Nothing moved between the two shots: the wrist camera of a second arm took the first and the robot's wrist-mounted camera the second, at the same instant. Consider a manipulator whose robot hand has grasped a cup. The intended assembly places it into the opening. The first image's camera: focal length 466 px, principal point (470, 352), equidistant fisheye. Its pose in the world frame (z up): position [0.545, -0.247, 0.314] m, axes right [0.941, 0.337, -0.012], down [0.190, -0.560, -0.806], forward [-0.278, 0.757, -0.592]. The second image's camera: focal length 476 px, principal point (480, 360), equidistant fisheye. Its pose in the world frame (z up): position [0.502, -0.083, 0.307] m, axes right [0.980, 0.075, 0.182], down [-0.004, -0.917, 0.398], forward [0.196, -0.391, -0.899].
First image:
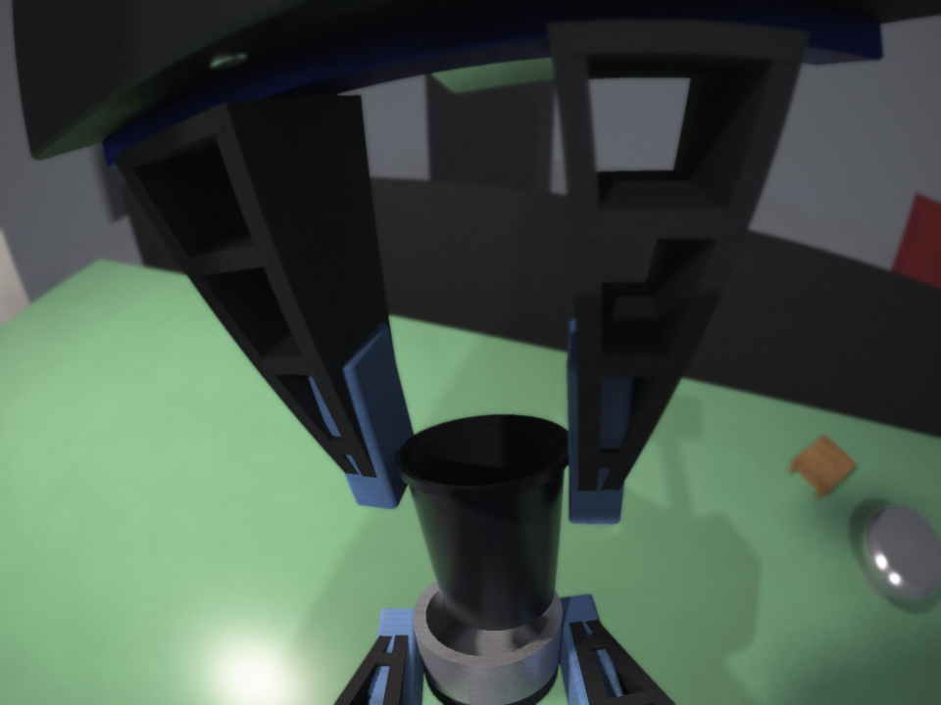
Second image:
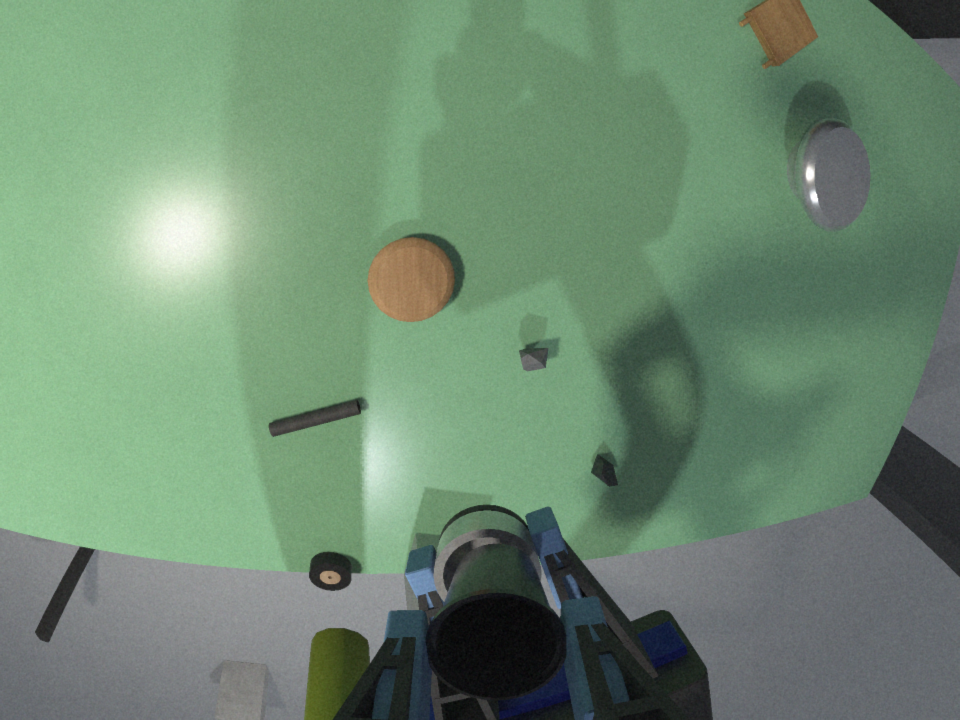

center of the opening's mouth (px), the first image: (487, 610)
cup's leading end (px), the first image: (498, 591)
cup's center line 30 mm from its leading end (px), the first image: (487, 483)
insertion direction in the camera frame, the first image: [0.07, 0.97, 0.23]
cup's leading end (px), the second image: (496, 579)
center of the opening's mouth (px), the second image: (487, 576)
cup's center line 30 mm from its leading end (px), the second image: (496, 632)
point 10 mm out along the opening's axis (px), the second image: (488, 591)
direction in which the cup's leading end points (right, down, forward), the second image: [0.03, -0.04, 1.00]
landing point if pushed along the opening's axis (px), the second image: (495, 572)
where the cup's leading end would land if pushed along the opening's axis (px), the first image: (499, 607)
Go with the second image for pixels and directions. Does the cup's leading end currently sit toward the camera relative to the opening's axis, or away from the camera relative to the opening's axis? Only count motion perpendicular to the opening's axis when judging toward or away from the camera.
toward
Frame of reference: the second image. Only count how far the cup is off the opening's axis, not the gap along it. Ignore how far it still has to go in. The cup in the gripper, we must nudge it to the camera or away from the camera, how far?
Away from the camera, 2 mm.
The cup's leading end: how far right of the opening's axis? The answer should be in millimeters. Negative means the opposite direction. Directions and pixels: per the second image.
+3
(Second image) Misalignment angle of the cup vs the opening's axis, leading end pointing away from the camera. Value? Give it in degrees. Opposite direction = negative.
+1
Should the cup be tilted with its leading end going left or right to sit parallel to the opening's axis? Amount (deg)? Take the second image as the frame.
left, 2 degrees
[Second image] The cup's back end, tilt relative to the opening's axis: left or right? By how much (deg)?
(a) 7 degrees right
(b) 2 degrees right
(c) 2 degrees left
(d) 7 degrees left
c
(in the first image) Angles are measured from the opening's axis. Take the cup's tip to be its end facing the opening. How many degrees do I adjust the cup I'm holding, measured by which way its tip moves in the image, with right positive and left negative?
-2°
